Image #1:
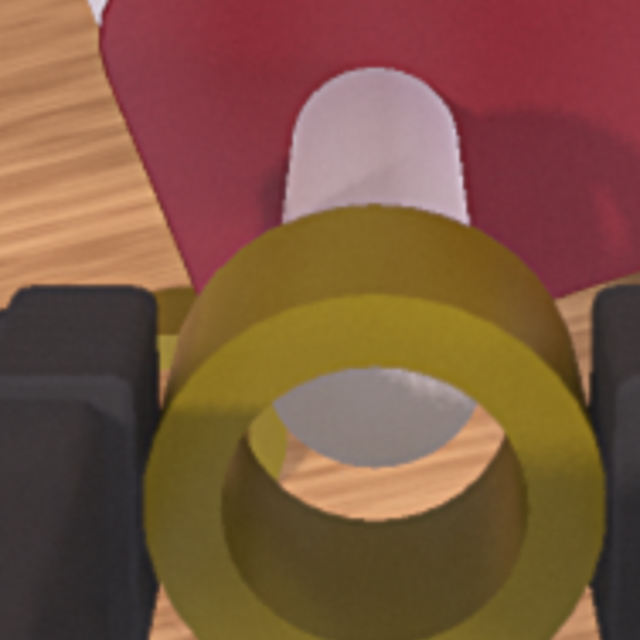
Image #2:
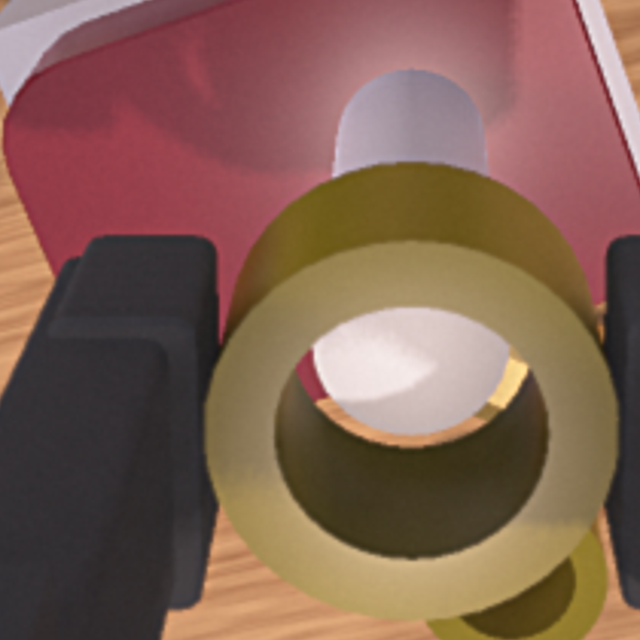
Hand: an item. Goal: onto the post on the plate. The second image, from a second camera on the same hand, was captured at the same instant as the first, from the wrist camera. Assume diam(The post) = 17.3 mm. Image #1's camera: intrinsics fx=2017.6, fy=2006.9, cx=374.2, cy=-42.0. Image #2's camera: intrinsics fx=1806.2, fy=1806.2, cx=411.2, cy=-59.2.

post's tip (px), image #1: (375, 367)
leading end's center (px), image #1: (374, 395)
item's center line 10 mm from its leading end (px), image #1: (374, 455)
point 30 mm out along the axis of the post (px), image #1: (375, 566)
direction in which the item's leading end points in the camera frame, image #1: [0.00, -0.23, 0.97]
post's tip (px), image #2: (411, 344)
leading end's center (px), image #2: (411, 334)
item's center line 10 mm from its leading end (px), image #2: (411, 387)
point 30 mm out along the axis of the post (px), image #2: (411, 529)
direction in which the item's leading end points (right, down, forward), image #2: [0.00, -0.22, 0.98]
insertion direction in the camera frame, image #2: [0.00, -0.22, 0.98]
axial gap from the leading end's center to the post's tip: 1 mm
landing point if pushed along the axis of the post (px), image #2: (411, 327)
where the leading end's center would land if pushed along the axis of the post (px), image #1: (374, 387)
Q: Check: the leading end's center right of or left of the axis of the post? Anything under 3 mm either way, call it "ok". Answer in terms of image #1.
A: ok
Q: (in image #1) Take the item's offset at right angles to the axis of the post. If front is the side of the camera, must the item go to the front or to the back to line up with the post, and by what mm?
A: To the front, 2 mm.
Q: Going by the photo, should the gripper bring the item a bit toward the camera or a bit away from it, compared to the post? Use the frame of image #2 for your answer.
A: A bit away from the camera, 2 mm.
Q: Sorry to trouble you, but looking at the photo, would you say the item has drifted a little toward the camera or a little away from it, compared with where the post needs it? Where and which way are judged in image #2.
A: toward
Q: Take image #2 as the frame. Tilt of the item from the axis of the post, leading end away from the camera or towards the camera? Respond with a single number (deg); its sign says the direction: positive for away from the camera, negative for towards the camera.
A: 0.1
